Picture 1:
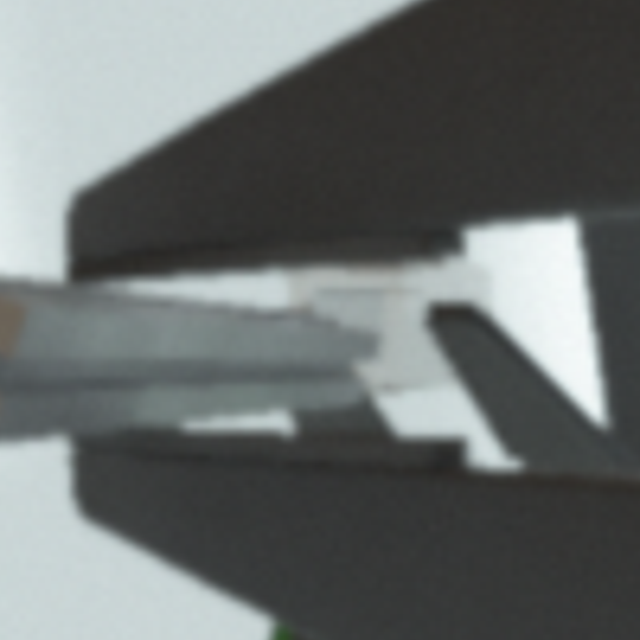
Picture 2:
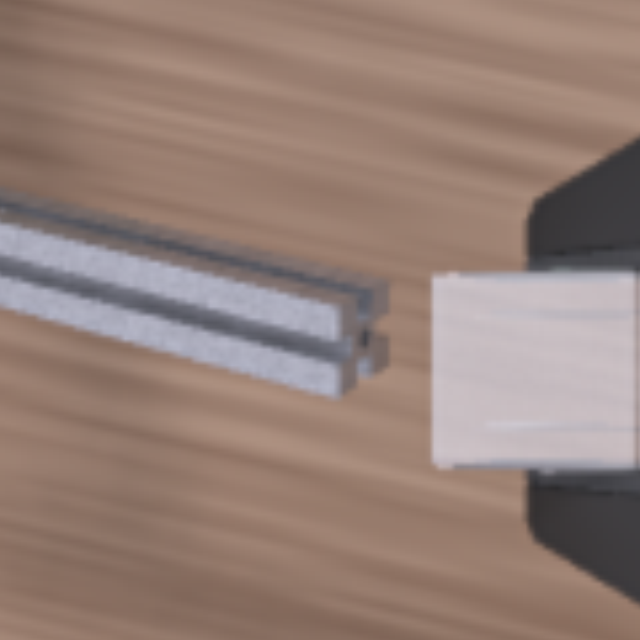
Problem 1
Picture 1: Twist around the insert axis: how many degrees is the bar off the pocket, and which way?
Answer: 20°, clockwise
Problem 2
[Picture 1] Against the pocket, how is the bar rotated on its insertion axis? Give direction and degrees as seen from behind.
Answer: Clockwise 20°
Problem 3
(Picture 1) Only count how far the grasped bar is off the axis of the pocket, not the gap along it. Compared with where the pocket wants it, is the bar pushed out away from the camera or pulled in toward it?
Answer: Pulled in
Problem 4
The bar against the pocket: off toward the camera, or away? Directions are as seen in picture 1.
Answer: toward the camera
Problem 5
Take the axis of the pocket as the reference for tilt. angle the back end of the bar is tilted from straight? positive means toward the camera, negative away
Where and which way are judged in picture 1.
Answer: +13°
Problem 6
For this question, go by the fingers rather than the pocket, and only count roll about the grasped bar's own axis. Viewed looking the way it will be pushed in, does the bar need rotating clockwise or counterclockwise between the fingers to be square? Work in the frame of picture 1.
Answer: counterclockwise
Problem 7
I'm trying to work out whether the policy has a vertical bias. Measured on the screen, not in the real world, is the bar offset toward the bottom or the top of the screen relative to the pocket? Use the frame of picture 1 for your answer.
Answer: Bottom
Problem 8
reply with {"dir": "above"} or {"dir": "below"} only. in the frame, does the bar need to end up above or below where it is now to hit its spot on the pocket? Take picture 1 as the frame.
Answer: {"dir": "above"}
